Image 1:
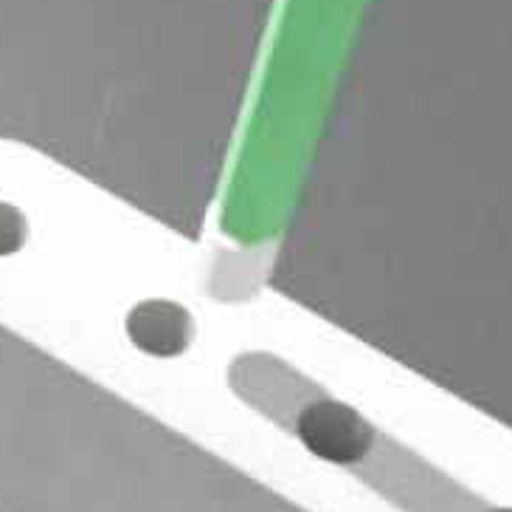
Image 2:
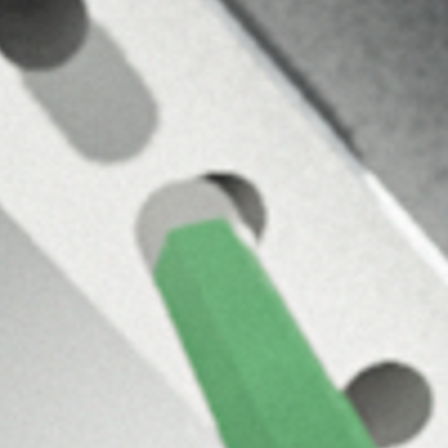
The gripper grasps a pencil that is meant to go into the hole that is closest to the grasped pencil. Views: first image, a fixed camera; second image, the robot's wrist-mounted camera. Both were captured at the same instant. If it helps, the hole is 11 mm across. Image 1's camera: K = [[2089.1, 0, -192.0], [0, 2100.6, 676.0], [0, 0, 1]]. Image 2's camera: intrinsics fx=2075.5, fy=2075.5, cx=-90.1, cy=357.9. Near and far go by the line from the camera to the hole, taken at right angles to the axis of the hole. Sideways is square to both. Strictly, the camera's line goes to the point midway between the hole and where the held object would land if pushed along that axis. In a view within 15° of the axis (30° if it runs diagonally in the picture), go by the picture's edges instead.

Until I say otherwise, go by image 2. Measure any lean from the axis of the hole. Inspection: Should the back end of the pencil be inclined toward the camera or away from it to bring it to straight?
The back end should be inclined 2° toward the camera.
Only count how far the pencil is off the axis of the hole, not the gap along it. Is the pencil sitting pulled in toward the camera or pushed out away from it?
Pulled in toward the camera, 5.6 mm.
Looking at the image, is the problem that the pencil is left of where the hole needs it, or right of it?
It's left of it.
